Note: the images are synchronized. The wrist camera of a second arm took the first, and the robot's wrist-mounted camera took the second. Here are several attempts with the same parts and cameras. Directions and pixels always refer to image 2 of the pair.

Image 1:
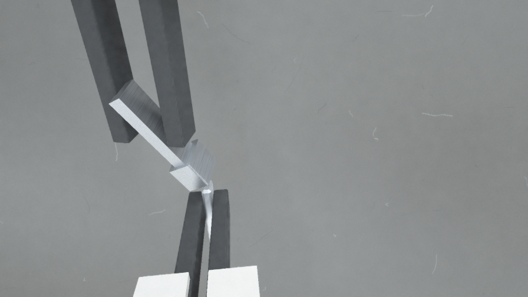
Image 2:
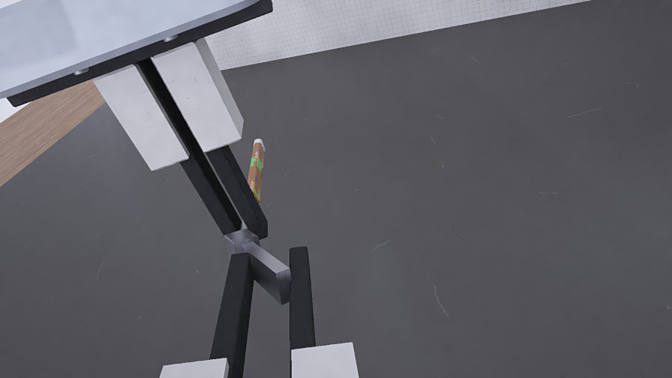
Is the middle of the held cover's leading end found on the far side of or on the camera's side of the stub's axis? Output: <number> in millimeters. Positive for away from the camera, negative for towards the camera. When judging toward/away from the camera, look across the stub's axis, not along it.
-5
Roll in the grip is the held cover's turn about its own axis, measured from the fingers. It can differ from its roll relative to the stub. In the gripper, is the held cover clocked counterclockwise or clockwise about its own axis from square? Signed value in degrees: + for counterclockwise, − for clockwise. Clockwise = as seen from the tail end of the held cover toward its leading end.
+3
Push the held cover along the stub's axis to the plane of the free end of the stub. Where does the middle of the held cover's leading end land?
(240, 235)

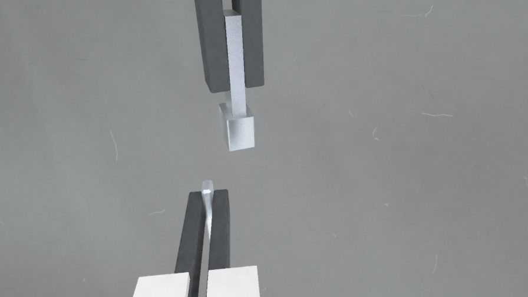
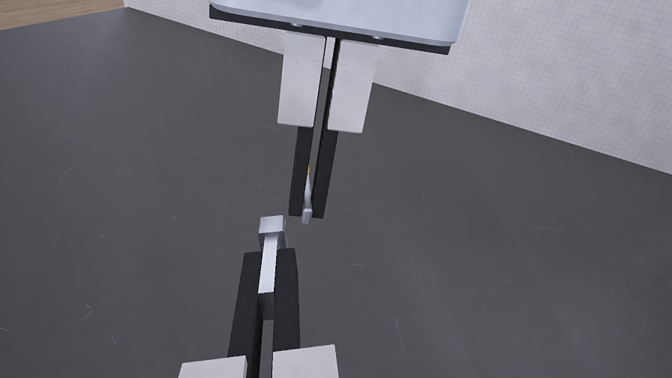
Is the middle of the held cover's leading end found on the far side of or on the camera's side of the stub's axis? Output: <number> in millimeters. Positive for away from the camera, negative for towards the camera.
-10
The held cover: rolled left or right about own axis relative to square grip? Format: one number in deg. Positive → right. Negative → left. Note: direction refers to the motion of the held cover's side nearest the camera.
0
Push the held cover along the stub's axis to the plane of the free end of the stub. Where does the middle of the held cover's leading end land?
(276, 201)
